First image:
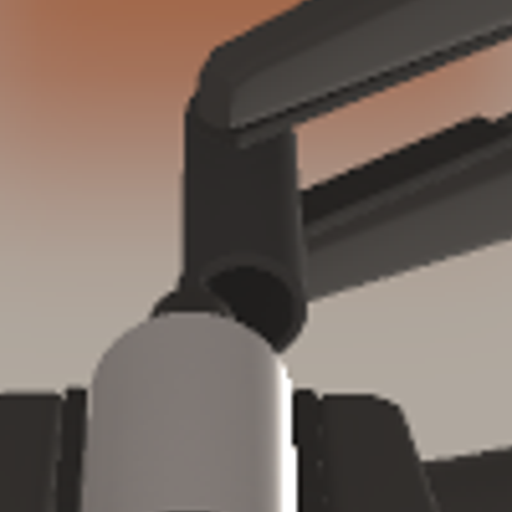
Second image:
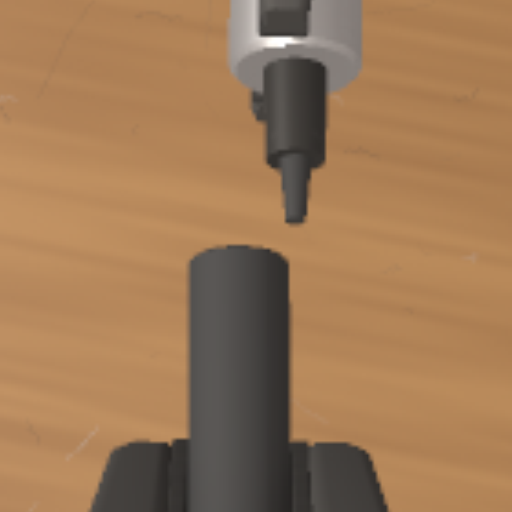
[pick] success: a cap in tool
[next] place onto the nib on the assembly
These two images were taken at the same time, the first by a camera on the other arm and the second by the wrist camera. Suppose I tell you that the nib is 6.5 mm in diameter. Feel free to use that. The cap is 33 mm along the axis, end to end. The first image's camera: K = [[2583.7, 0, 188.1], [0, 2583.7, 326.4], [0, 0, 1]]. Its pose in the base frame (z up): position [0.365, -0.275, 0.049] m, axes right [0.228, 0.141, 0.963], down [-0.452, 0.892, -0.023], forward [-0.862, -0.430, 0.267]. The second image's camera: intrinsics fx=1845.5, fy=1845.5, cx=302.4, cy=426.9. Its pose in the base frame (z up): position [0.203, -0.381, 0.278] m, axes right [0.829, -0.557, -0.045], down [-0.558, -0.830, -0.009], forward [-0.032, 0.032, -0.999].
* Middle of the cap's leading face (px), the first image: (244, 311)
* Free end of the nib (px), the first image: (191, 281)
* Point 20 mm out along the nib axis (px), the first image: (192, 160)
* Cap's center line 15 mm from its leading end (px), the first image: (241, 217)
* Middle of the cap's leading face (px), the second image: (239, 262)
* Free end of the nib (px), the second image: (295, 221)
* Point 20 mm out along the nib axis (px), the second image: (295, 419)
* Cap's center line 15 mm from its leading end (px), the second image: (239, 415)
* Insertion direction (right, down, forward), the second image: [0.00, -0.97, 0.26]
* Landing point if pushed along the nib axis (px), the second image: (239, 204)
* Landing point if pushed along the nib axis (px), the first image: (245, 349)
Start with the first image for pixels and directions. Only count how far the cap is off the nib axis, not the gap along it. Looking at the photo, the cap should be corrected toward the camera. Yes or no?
Yes
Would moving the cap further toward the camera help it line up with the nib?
Yes
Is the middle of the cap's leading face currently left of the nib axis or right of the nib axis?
Right
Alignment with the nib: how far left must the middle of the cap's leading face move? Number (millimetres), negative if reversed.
4
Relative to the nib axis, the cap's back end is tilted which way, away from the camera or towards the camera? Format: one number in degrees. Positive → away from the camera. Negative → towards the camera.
-0.7
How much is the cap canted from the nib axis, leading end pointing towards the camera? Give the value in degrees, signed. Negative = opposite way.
-0.7
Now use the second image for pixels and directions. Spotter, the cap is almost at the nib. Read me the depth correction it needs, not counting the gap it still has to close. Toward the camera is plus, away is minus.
-4 mm
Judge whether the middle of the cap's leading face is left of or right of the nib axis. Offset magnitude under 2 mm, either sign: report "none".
Left
